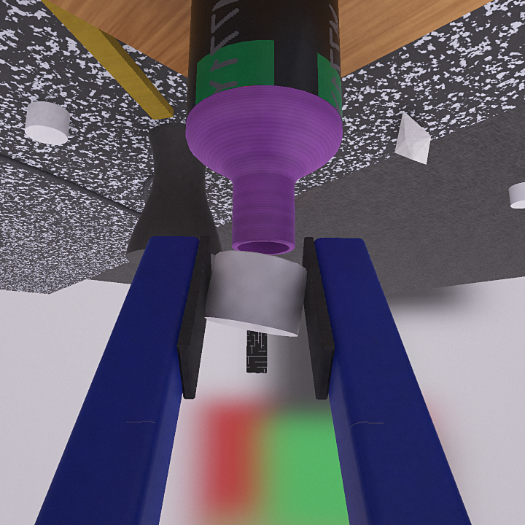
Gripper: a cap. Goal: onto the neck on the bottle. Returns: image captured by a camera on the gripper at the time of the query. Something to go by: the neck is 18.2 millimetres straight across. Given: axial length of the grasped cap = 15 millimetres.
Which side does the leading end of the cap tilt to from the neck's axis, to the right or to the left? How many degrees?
10.2° right

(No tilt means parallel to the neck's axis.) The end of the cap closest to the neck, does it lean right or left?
It leans right.

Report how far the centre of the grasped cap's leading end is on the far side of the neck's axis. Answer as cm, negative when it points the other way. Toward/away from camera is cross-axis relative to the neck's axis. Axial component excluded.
-1.74

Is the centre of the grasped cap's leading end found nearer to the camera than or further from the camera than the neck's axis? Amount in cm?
1.74 cm nearer

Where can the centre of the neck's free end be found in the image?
[263, 248]

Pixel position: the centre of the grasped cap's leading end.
[261, 264]

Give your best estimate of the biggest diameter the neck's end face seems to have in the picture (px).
63

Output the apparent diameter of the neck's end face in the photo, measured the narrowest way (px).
15

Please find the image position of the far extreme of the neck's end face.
[263, 255]

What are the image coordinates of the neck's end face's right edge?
[295, 248]

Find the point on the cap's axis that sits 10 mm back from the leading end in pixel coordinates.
[254, 304]

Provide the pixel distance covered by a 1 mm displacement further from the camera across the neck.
0.9

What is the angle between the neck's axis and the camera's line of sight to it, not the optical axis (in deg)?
75.9

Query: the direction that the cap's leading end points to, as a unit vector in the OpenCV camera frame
[0.18, -0.96, 0.22]

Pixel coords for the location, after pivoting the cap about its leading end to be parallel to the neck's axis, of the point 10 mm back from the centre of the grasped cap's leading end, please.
[261, 305]

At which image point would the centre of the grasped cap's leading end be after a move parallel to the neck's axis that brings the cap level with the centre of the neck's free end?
[262, 231]

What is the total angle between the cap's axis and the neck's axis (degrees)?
10.2
